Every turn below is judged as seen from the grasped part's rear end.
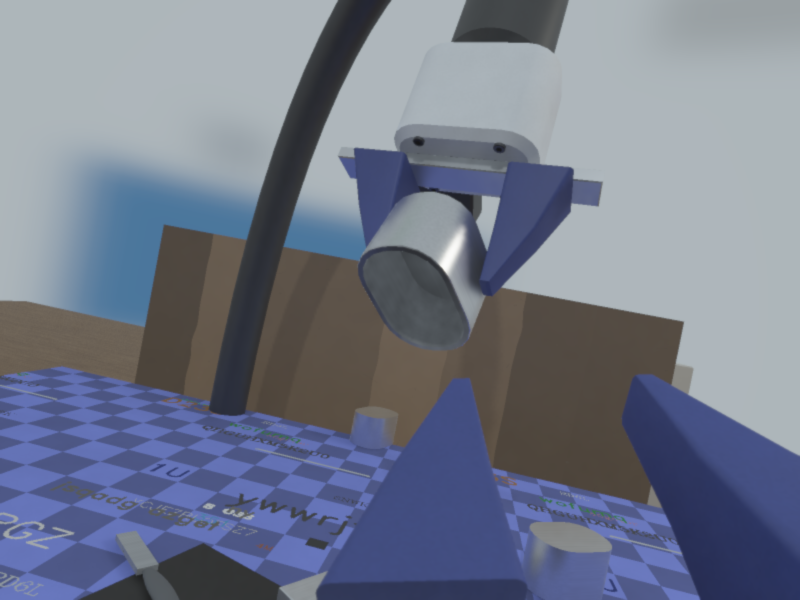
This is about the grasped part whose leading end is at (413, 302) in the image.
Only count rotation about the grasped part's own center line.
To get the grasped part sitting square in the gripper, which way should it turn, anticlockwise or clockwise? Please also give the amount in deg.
Anticlockwise, 17.0 degrees
